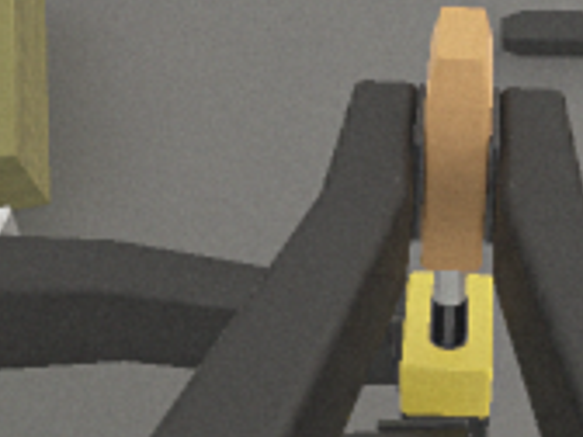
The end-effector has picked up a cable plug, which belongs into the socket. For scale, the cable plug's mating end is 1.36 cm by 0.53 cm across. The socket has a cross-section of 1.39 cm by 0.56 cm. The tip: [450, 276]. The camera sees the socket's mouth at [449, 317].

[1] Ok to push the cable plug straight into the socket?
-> No. Shift the cable plug 0.6 mm further from the camera. Then slide it straight in.
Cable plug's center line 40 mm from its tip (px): [460, 61]
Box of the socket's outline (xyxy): [431, 289, 466, 348]
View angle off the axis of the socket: 47 degrees
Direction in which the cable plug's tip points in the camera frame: [-0.04, 0.85, 0.52]
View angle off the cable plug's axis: 49 degrees

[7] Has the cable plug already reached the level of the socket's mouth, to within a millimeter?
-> No
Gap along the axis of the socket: 9.2 mm
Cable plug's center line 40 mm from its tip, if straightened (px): [460, 61]
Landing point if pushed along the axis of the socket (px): [448, 320]
